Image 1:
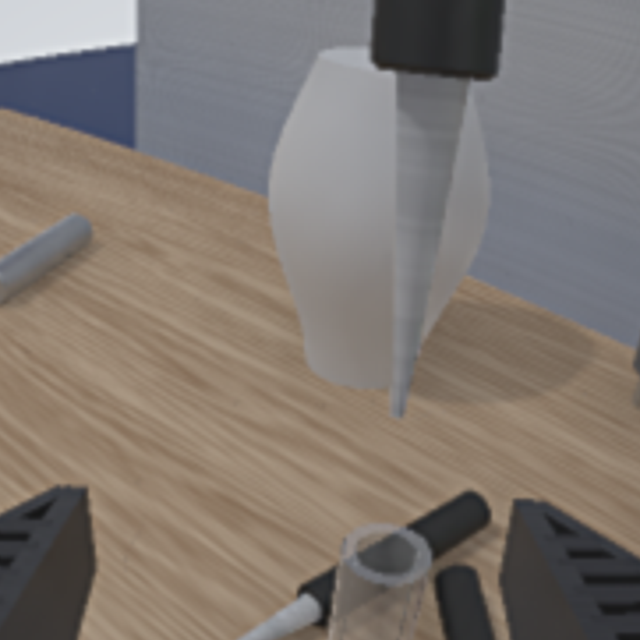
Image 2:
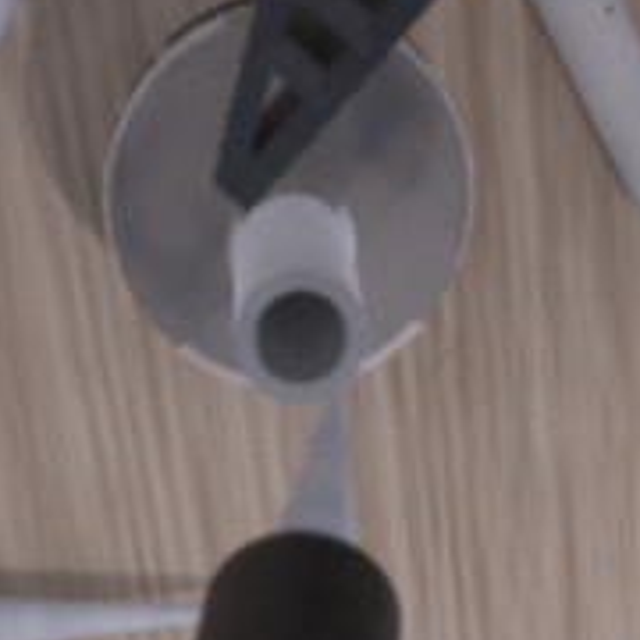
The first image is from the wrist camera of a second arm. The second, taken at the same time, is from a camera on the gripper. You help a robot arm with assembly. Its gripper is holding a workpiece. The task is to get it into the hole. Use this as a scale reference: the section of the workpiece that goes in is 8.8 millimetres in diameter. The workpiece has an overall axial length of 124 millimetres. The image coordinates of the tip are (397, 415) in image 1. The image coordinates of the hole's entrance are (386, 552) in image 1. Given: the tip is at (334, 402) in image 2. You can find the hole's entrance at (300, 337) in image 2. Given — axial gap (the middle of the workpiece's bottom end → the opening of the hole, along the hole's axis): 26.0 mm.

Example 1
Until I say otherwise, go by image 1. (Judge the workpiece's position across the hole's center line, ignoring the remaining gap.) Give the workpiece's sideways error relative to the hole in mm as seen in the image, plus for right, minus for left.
-1.9 mm
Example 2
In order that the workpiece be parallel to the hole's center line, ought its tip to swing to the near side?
No
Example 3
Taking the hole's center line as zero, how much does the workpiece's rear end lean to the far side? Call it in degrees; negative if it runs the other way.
8
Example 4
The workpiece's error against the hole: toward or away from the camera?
Toward
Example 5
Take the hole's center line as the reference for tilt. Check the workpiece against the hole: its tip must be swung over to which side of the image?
Left
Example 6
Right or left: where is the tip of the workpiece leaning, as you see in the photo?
right
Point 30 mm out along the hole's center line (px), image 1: (416, 385)
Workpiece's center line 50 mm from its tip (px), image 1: (437, 29)
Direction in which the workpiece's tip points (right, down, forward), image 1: [-0.06, 0.90, 0.44]
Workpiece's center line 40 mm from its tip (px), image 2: (305, 591)
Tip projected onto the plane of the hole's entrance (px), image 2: (326, 339)
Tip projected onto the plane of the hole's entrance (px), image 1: (373, 558)
